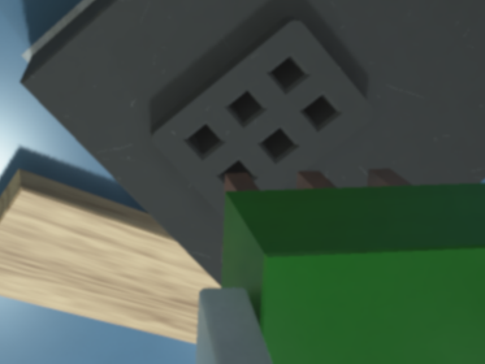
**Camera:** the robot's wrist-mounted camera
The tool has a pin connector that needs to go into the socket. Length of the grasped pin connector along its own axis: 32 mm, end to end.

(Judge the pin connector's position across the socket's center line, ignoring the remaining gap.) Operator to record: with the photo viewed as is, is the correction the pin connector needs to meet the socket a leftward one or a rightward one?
Rightward

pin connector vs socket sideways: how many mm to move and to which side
2.5 mm, right

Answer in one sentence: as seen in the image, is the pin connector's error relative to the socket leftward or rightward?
Its error is leftward.

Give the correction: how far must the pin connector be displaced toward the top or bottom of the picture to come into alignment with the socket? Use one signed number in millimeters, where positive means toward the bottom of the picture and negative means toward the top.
-0.7 mm

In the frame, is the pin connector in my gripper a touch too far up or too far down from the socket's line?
down

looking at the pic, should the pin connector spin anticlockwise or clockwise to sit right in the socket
anticlockwise

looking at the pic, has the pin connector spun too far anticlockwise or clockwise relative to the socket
clockwise

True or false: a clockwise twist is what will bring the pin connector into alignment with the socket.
False

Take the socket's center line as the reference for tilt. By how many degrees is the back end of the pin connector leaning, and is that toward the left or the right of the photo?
4.1°, toward the right.

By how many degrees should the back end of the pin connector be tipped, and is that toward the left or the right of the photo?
4.1°, toward the left.

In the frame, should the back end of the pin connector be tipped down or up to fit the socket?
down

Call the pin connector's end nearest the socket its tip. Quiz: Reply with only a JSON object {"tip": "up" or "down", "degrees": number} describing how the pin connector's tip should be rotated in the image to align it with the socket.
{"tip": "up", "degrees": 3.6}

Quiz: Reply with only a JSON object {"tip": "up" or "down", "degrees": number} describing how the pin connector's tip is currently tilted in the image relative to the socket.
{"tip": "down", "degrees": 3.6}
